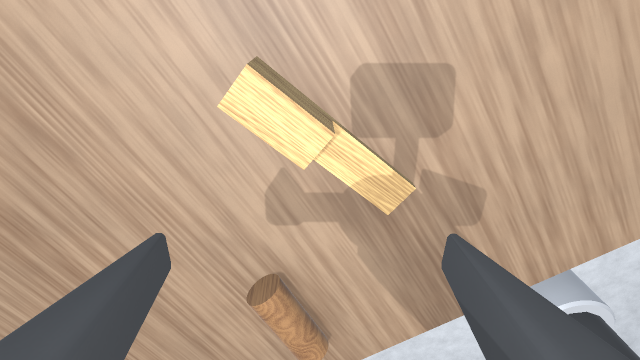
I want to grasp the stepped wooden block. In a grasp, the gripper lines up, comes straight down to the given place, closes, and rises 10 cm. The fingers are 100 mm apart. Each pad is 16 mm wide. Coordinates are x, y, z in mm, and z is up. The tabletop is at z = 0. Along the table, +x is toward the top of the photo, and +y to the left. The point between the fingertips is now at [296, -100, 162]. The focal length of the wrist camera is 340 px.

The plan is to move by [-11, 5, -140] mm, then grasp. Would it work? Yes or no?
No

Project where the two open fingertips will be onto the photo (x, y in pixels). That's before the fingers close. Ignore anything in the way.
[234, 144] and [368, 145]

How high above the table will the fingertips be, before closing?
22 mm

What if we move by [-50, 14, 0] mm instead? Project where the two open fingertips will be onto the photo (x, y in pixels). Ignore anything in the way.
[158, 347] and [393, 345]

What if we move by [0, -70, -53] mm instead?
[347, 182] and [542, 184]

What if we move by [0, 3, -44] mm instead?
[195, 192] and [404, 193]
